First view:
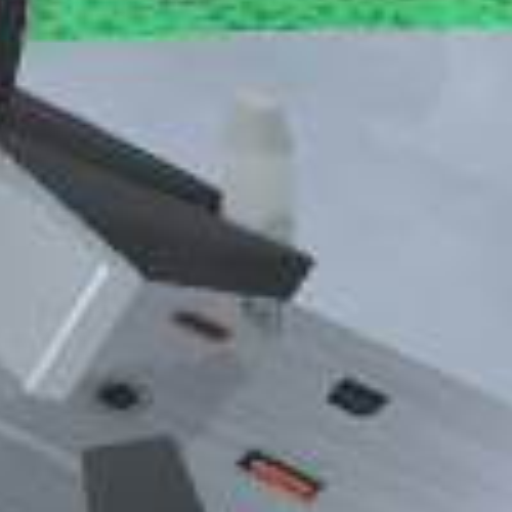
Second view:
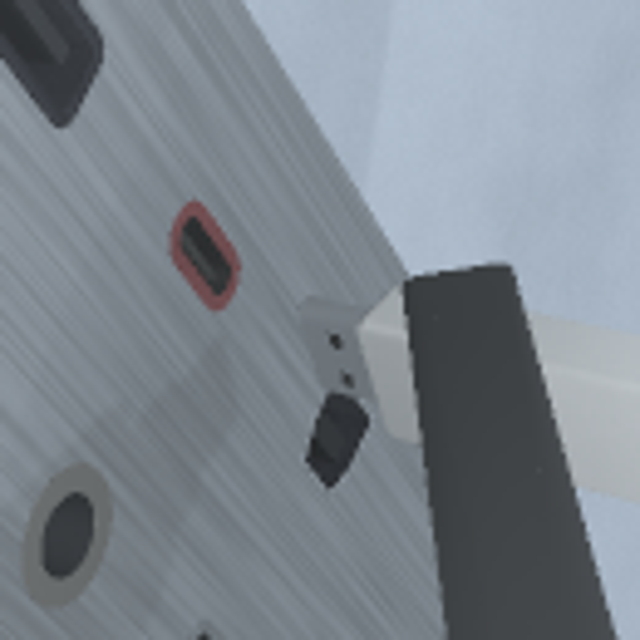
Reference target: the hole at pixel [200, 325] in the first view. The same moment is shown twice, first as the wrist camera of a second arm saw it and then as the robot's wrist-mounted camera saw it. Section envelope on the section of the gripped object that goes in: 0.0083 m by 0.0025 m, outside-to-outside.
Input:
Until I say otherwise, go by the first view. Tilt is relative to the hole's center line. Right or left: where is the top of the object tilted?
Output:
left

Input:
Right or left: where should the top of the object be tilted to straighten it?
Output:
right

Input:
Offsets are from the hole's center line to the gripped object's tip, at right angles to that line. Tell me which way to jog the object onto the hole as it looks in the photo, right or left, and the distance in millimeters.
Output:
Left, 9.3 millimeters

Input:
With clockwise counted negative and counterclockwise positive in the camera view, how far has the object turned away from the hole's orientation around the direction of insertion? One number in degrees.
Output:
-21°

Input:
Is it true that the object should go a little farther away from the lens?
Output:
Yes

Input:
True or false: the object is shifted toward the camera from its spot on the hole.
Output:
True

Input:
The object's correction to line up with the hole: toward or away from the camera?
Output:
Away
